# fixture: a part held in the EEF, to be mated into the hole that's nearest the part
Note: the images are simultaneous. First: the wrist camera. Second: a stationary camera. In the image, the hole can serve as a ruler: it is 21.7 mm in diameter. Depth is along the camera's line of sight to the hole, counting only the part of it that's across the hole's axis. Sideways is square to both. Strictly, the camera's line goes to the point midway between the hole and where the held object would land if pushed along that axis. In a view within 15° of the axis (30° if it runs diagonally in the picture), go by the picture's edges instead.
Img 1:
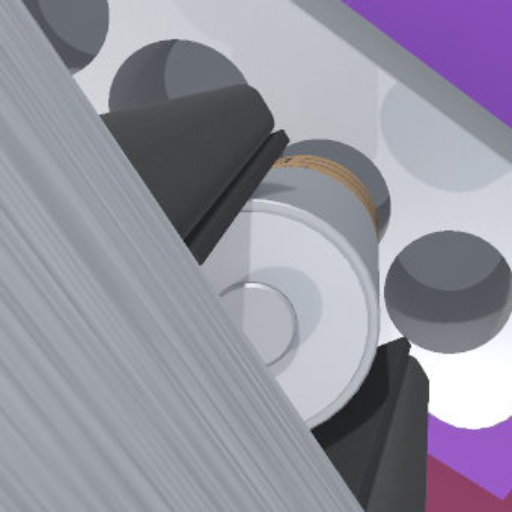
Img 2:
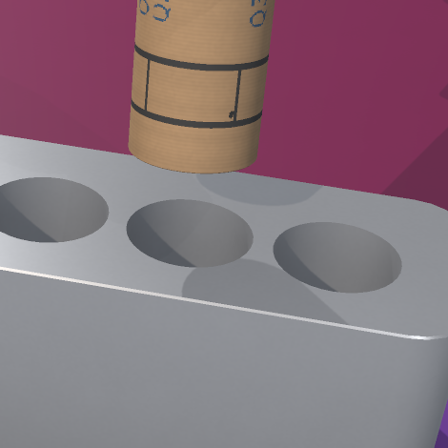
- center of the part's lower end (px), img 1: (305, 226)
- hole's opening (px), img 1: (322, 205)
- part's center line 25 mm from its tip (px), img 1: (292, 250)
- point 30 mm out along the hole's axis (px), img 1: (297, 260)
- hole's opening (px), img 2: (189, 232)
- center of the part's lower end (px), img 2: (192, 152)
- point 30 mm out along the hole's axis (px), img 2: (207, 67)
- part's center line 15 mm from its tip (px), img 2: (200, 61)
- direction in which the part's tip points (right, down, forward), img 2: [-0.07, 0.88, 0.48]
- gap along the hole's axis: 15 mm
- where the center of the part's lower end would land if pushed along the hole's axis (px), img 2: (184, 231)
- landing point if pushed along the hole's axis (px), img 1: (317, 202)
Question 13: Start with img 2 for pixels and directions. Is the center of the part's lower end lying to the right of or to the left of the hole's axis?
left
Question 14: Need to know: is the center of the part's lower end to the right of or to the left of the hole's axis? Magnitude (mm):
left, 1 mm
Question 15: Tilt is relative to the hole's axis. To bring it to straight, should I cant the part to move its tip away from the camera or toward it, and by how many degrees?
Tip away from the camera, 9°
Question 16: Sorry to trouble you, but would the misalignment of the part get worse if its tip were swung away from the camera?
No
